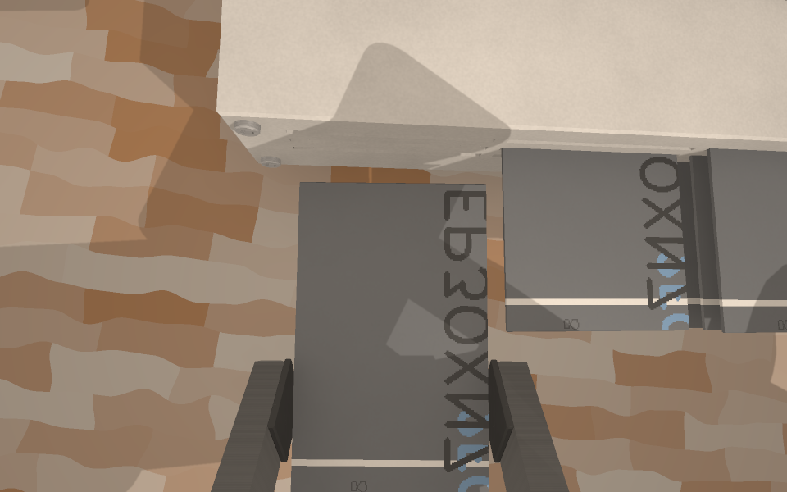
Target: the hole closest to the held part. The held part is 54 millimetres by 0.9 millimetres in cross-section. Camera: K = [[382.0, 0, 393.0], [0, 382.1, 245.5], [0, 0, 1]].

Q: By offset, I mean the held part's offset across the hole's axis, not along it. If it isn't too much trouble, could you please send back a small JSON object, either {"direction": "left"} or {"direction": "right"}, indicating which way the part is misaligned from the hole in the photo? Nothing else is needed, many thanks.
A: {"direction": "right"}
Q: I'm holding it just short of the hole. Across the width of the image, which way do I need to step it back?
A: To the left.
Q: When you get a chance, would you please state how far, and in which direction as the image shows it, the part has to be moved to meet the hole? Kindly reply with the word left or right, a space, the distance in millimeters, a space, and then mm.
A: left 1 mm
